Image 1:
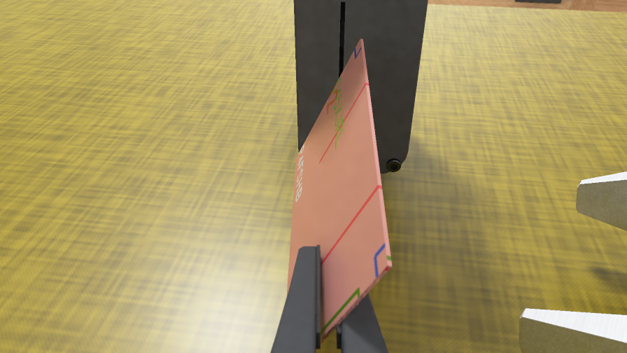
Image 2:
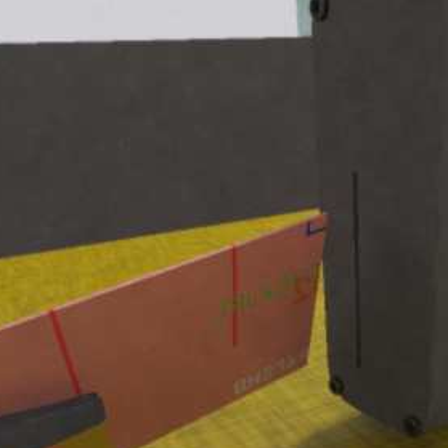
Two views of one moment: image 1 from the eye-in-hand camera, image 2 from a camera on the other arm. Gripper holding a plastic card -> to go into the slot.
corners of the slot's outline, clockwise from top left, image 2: [352, 175], [356, 175], [361, 366], [357, 365]
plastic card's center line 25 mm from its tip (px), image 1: [326, 151]
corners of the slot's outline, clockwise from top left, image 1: [340, 4], [345, 4], [341, 142], [337, 142]
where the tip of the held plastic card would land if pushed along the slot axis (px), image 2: [345, 289]
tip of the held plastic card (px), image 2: [315, 298]
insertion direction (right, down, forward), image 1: [0.00, -0.59, 0.81]
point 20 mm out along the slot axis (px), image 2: [297, 294]
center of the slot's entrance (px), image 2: [357, 277]
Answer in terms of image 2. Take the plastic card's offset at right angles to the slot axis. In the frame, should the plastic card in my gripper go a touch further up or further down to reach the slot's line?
up
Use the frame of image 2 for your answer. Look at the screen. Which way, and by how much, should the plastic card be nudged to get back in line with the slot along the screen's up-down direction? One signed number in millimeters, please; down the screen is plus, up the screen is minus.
-2.3 mm
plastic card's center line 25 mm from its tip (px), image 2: [237, 332]
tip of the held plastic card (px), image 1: [326, 104]
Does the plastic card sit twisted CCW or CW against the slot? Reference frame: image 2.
It sits twisted 24° CW.
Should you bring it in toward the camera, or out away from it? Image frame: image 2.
In toward the camera
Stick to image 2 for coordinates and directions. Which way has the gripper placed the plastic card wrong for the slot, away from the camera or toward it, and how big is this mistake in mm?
Away from the camera, 6.7 mm.
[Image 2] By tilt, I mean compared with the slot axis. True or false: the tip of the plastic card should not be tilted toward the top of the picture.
True
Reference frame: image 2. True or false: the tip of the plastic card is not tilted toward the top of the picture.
False
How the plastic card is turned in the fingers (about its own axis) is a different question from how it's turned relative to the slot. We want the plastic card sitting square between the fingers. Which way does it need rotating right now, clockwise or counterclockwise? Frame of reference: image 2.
It needs rotating counterclockwise, by 24°.
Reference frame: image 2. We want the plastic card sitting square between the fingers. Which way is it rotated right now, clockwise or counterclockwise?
Right now it's rotated clockwise, by 24°.
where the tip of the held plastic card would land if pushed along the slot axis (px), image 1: [325, 91]
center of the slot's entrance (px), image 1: [340, 79]
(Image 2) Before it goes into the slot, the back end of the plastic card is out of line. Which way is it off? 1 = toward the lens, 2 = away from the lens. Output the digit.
2
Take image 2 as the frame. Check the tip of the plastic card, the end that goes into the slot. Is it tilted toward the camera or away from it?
Toward the camera
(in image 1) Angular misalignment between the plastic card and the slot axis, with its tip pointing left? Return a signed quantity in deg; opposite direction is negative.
-1
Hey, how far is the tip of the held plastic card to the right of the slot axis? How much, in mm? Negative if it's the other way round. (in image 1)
-5.7
